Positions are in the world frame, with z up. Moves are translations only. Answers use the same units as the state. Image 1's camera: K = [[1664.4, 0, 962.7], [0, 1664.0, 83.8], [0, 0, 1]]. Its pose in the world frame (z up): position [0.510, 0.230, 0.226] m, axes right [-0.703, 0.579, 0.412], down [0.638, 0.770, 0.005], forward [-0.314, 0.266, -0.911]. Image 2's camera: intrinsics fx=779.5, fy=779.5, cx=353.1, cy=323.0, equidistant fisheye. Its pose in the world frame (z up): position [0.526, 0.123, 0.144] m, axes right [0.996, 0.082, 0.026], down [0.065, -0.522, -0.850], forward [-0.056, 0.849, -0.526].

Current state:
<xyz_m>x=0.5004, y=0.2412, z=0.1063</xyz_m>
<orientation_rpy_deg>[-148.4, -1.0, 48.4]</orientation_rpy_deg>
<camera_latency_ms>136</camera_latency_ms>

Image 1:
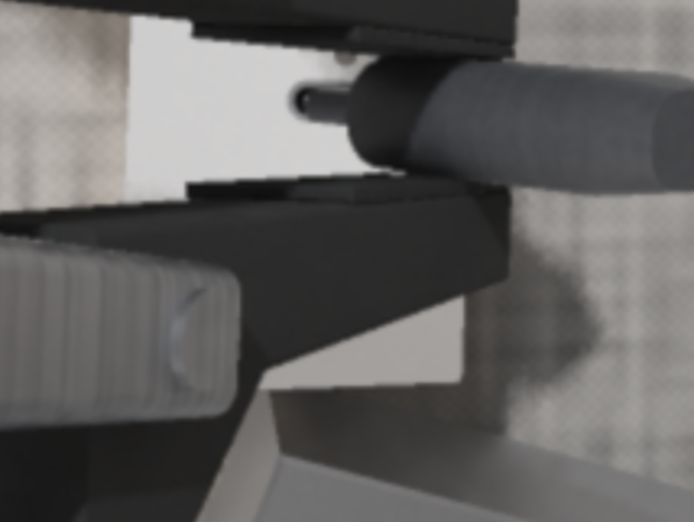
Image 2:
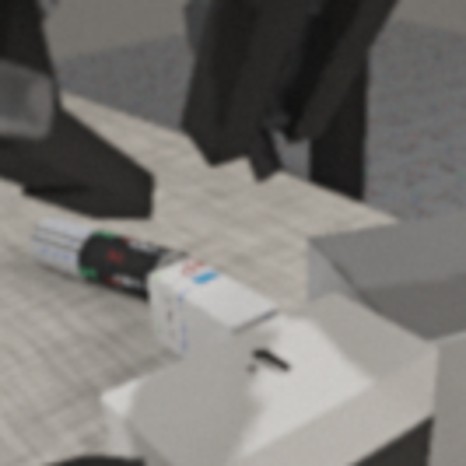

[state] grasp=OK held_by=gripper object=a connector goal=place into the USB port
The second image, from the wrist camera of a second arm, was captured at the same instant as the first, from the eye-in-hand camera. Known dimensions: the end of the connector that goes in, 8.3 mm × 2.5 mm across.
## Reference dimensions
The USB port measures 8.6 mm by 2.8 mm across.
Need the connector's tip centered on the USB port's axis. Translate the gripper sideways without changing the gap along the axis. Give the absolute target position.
x=0.4990, y=0.2427, z=0.1063
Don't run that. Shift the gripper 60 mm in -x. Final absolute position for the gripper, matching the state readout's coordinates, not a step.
x=0.4404, y=0.2412, z=0.1063
